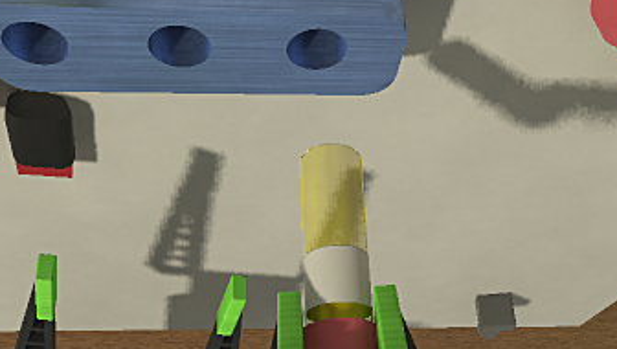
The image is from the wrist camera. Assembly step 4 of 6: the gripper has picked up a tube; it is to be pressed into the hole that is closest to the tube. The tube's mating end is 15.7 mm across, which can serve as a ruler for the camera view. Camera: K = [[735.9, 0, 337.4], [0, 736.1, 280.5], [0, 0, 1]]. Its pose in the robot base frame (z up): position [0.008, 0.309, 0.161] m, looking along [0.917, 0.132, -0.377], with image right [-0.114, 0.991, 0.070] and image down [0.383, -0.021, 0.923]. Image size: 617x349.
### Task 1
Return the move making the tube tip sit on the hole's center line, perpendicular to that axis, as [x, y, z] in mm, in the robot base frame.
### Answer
[-0.4, -1.6, 0.0]
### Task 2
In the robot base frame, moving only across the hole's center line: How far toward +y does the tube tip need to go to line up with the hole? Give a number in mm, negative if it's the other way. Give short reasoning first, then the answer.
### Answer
Move to the right ≈ -1.5 mm, along [-0.14, 0.99, 0.00]
Move away from the viewer ≈ -0.6 mm, along [0.99, 0.14, 0.00]
y: -1.5 × 0.99 + -0.6 × 0.14 = -1.6 mm
So: -1.6
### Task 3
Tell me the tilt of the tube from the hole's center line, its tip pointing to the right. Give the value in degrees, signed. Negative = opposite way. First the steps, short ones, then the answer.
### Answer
Tip at (330, 158)
50 mm back along its center line: (340, 345)
If it were straight, that would be at (344, 345)
The difference has a component of 4.3 px to the left
At about 4.34 px/mm, that's 4.3 / 4.34 = 1.0 mm
Its rear end leans asin(1.0 / 50) = 1° that way, so its tip points to the right
So: +1
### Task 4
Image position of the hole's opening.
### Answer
(316, 49)
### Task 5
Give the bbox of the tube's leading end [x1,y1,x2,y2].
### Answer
[303, 143, 358, 172]
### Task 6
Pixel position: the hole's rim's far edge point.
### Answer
(318, 69)
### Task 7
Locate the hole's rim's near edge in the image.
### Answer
(315, 28)
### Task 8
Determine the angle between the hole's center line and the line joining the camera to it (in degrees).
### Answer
50
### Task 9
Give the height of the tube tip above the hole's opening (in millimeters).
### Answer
34.0
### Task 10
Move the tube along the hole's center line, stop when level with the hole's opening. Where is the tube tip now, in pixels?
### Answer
(322, 51)
